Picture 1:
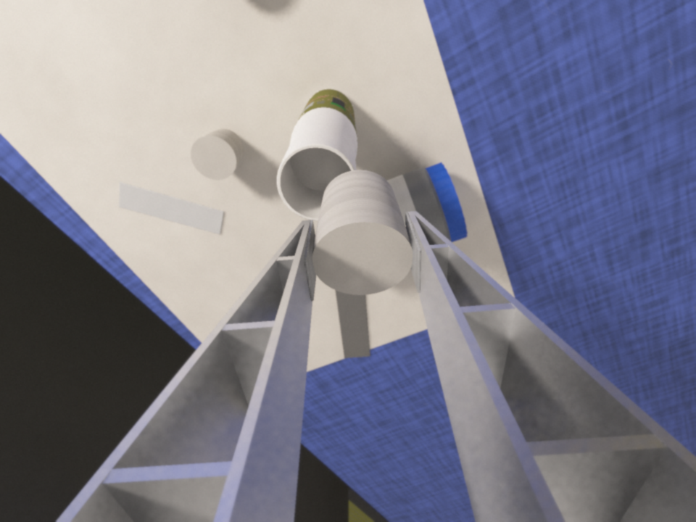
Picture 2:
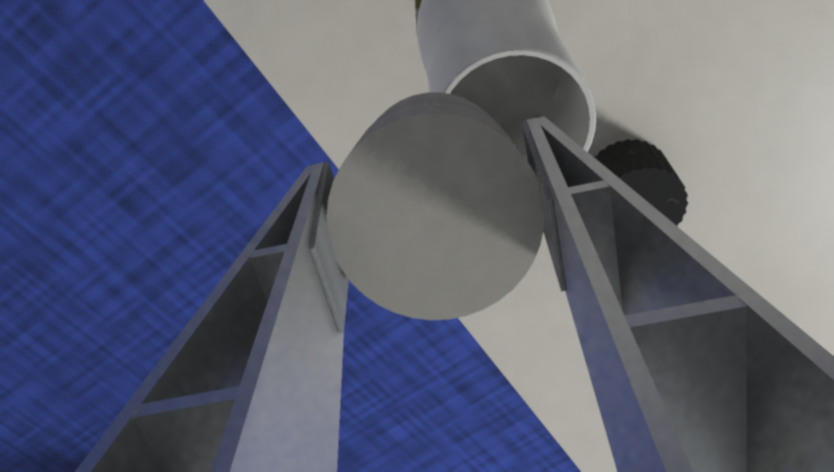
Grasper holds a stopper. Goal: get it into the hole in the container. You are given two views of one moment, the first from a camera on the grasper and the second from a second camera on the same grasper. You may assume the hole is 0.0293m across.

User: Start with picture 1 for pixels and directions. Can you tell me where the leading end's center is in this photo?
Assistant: [358, 202]
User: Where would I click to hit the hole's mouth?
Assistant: [317, 184]
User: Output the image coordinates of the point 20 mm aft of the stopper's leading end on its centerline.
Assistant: [361, 237]
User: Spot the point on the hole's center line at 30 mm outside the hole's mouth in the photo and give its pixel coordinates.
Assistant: [311, 217]
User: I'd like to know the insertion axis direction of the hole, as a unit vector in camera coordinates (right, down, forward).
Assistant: [-0.02, -0.53, 0.85]
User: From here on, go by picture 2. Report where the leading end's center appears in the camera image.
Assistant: [434, 165]
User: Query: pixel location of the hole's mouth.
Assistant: [514, 128]
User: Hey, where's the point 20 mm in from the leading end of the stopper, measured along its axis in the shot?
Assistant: [435, 198]
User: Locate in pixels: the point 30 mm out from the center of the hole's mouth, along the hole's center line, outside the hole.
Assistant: [537, 203]
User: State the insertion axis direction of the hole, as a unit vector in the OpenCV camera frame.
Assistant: [-0.02, -0.52, 0.85]
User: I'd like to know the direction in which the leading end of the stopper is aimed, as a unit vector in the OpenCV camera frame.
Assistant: [0.02, -0.34, 0.94]
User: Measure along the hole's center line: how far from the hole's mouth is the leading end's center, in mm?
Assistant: 14.3 mm
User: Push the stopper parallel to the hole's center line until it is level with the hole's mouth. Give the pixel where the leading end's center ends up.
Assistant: [431, 132]
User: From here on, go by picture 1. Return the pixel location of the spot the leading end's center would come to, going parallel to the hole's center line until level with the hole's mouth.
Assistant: [357, 187]
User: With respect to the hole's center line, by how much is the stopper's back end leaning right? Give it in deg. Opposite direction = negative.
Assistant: +1.2
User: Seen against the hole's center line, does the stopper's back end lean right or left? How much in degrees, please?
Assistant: 1.2 degrees right
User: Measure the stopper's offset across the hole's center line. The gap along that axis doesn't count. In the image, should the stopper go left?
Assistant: Yes
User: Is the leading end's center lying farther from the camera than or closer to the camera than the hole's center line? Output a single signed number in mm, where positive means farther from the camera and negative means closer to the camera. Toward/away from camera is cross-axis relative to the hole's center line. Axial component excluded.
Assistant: +0.3
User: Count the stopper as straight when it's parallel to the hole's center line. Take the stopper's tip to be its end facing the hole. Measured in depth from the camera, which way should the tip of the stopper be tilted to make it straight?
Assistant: Away from the camera
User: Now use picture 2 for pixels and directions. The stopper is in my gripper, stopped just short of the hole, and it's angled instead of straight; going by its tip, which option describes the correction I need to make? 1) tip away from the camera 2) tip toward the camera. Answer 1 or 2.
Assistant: 2
